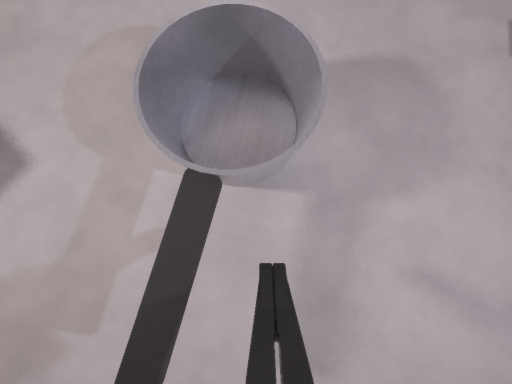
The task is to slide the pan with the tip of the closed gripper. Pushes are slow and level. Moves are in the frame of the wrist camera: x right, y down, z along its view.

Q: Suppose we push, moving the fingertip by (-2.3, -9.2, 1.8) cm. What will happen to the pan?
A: It slides along with almost no turn.
